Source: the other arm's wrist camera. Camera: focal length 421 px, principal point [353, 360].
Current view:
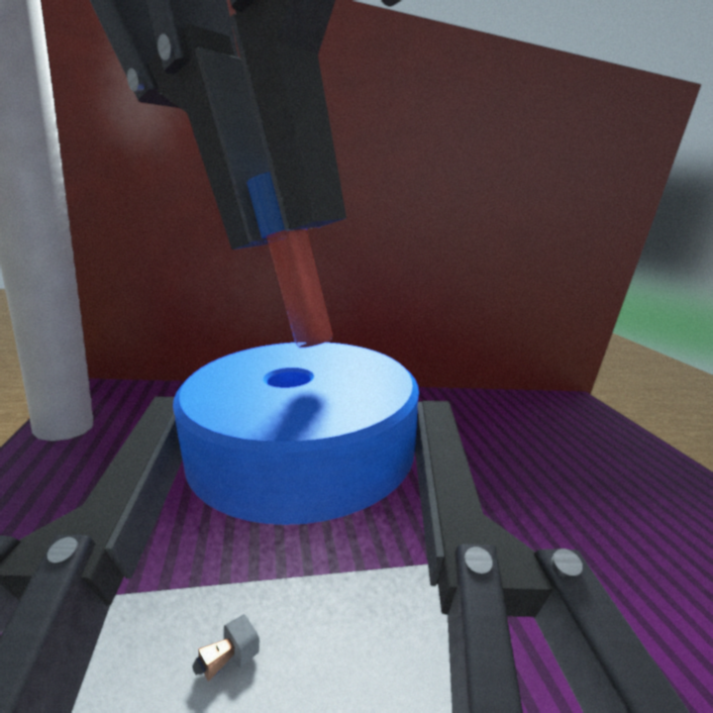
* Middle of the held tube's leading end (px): [315, 343]
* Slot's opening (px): [288, 377]
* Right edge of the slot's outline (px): [310, 375]
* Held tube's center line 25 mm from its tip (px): [288, 239]
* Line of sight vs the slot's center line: 66 degrees
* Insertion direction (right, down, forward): [0.00, 0.93, 0.37]
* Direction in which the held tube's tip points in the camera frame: [0.23, 0.95, 0.22]
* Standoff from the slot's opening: 9.3 mm
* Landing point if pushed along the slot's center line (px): [316, 377]

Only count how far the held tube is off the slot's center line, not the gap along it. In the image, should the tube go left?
Yes

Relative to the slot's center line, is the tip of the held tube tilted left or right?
Right

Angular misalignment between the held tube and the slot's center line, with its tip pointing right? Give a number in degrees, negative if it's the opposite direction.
12

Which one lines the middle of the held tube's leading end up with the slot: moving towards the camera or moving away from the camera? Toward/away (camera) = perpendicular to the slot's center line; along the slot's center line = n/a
Away

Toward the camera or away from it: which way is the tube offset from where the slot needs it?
Toward

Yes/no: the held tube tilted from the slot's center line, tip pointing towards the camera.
Yes

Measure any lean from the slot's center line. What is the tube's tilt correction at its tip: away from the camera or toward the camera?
The tip needs 10° away from the camera.
